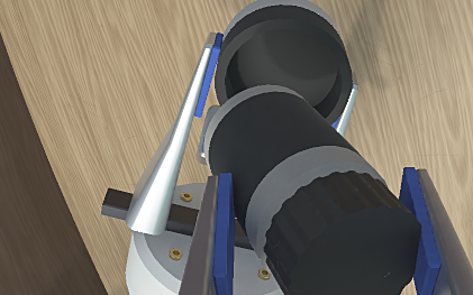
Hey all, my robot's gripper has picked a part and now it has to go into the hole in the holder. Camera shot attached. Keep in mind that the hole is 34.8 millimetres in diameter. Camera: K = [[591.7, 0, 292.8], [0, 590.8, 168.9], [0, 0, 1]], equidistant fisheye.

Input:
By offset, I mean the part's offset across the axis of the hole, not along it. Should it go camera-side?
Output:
No.
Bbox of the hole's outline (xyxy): [225, 29, 342, 134]
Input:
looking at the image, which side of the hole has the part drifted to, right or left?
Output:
left
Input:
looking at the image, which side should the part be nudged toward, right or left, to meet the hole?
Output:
right
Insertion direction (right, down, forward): [-0.04, -0.55, 0.84]
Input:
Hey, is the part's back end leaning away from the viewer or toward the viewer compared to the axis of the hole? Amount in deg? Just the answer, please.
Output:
Toward, 1°
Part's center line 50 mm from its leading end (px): (350, 258)
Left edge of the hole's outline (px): (224, 85)
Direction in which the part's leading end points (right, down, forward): [-0.38, -0.49, 0.78]
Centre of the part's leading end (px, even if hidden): (258, 136)
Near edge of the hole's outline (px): (283, 28)
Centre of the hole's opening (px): (283, 84)
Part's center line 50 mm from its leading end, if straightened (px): (255, 276)
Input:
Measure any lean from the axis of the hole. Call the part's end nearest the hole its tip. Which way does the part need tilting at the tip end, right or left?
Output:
Right
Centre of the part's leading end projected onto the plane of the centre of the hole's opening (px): (260, 82)
